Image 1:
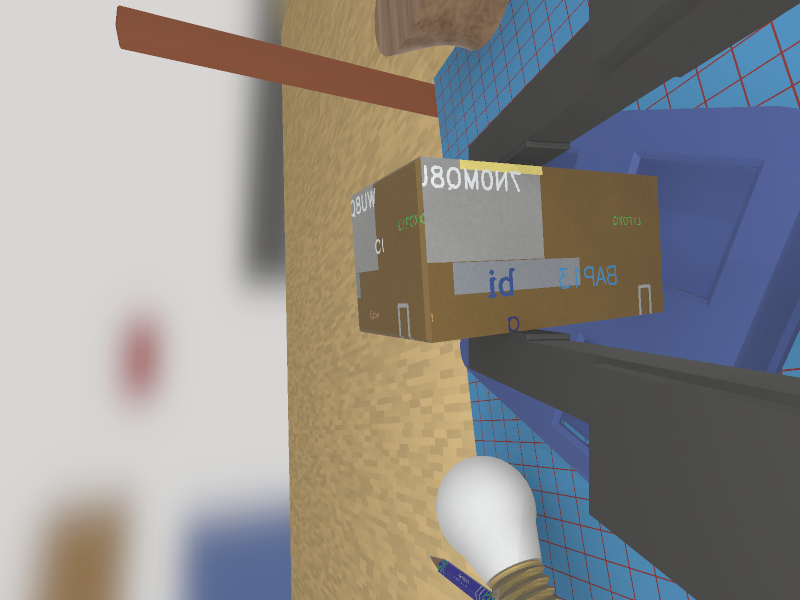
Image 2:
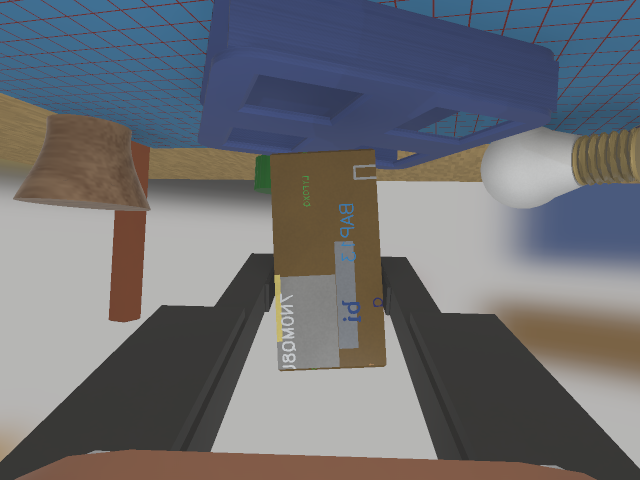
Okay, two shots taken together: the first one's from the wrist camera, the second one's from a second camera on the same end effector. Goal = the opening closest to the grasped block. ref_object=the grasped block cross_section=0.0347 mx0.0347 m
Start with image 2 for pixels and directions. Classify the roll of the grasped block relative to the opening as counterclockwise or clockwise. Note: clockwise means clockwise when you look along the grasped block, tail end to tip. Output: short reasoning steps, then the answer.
Across its tip, its midline runs from (278, 165) to (367, 161)
Matched to the opening, that would run from (279, 161) to (363, 165)
So it's rolled about 20° counterclockwise
So: Counterclockwise

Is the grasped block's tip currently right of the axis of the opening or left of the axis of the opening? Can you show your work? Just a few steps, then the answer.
Tip at (322, 163), opening at (299, 104)
Gap along the axis ≈ 20.0 mm
Pushed straight in, it lands at (325, 110)
Its miss has a component of 26.1 px right
Scale that way ≈ 2.74 px/mm
Offset = 26.1 / 2.74 = 9.5 mm
So: Right

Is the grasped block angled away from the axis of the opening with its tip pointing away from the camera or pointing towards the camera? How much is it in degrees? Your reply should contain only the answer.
4° away

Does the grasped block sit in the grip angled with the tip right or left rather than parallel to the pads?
Left

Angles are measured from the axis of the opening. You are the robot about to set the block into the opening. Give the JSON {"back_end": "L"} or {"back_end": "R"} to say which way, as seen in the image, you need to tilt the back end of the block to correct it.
{"back_end": "L"}

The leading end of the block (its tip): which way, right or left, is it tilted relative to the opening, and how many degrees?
Left, 6°

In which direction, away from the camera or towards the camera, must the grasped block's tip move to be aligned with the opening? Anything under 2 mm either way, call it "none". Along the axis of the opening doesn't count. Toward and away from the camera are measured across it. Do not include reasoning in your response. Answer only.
Towards

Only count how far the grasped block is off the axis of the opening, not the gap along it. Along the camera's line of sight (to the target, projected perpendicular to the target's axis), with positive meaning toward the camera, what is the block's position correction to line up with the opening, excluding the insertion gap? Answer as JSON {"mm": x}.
{"mm": 4.7}

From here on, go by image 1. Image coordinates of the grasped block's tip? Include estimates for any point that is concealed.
(604, 250)

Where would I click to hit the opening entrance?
(668, 223)

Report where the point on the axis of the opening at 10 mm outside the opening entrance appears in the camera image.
(644, 219)

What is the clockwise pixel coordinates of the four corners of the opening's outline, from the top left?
(637, 157), (754, 166), (703, 299), (604, 264)

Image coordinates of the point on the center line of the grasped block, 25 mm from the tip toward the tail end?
(540, 253)

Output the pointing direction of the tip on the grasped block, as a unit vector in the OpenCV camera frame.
[0.89, -0.07, 0.46]

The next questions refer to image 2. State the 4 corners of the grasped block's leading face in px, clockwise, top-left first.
(272, 153), (372, 148), (363, 171), (283, 175)

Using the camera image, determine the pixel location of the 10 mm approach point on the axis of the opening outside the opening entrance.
(298, 131)

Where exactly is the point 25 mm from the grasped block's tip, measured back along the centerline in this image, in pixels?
(326, 230)

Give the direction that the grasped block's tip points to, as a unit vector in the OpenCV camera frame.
[-0.05, -1.00, 0.06]

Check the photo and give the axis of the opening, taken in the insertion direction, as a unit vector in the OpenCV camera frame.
[0.05, -1.00, 0.01]

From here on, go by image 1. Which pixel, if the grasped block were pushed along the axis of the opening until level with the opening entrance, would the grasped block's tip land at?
(651, 255)

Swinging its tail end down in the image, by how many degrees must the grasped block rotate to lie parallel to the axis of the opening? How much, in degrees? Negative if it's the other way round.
-5
